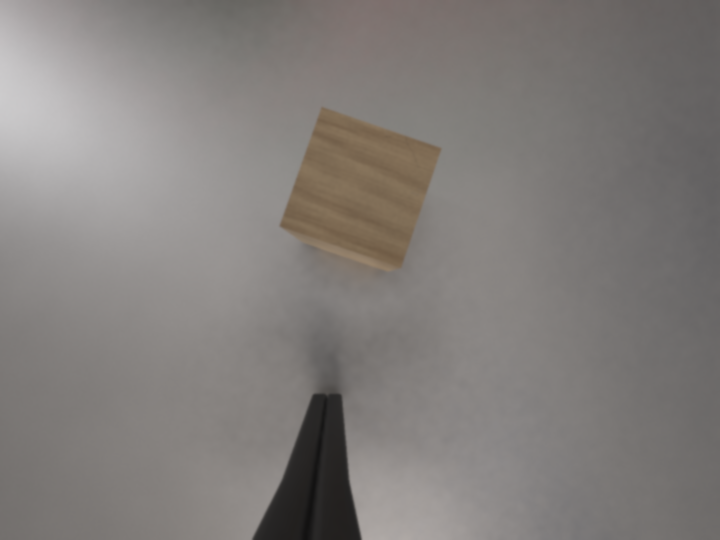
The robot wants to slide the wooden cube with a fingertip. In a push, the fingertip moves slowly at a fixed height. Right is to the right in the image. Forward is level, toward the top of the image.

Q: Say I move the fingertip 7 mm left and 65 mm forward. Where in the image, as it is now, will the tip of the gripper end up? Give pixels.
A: (309, 216)

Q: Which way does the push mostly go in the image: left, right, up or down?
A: up

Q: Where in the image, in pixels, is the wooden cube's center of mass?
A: (360, 203)

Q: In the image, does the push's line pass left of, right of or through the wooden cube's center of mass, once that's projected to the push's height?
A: Left of it

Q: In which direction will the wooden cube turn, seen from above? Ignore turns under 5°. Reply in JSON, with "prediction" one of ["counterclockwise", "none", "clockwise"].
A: {"prediction": "clockwise"}
